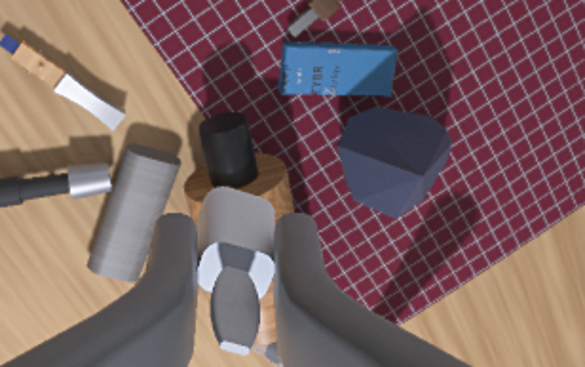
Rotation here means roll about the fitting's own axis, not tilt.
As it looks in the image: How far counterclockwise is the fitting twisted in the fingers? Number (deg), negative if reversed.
-18

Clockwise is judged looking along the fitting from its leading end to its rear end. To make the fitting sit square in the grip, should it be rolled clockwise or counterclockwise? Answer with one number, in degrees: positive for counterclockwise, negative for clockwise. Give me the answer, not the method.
-18

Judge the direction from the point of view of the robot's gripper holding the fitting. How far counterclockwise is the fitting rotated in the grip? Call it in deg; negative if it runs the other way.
-18
